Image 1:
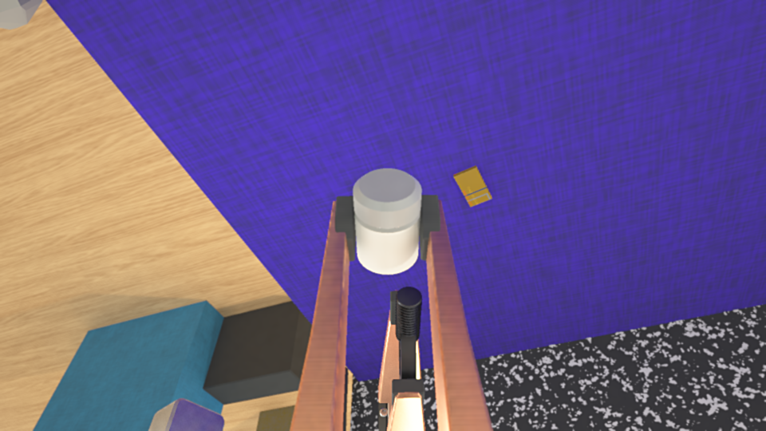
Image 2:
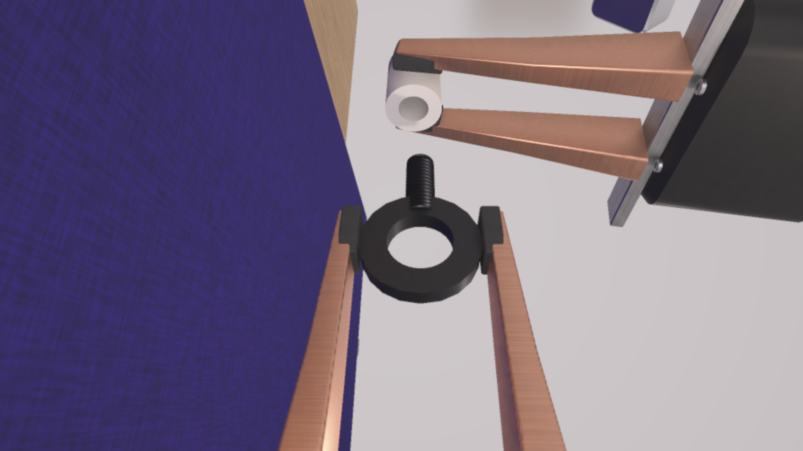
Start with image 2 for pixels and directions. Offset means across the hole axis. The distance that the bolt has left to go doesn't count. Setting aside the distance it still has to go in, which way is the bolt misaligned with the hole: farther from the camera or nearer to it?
Farther
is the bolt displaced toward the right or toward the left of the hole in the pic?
toward the right
